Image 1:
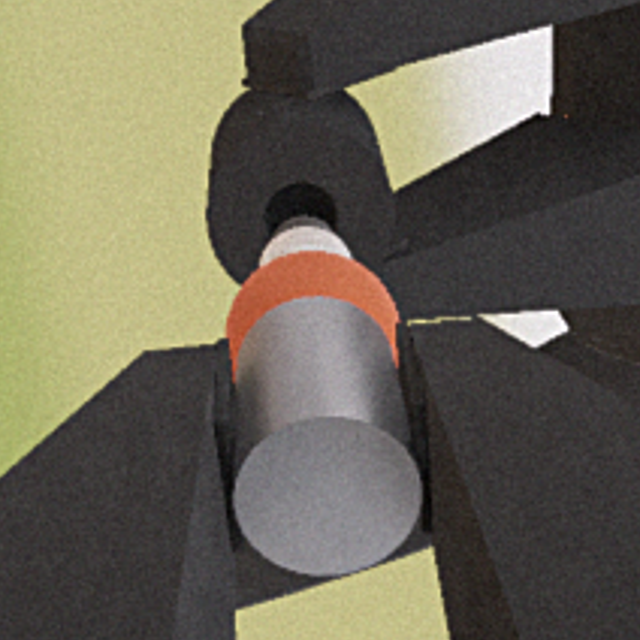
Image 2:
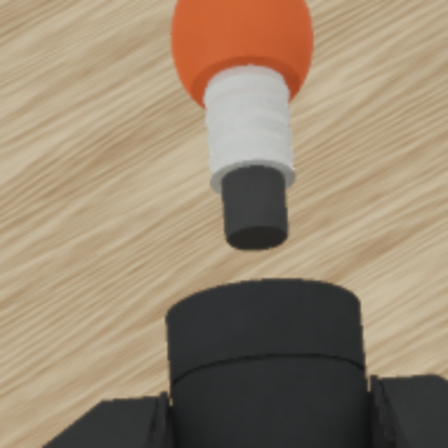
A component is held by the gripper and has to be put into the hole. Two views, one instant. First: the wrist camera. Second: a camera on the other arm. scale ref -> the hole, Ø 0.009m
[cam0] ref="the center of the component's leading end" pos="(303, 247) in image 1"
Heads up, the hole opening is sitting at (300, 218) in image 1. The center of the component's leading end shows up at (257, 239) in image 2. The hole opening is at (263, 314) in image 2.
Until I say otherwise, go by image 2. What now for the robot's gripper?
It's lined up and straight, so push it straight in.
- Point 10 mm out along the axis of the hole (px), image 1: (303, 248)
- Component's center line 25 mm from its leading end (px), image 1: (312, 336)
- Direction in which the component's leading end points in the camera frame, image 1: [-0.03, -0.53, 0.85]
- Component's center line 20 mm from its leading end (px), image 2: (245, 86)
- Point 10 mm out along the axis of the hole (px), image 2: (257, 236)
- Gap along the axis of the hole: 0.0096 m
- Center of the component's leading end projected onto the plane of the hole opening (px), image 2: (263, 314)
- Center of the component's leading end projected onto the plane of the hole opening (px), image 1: (300, 218)
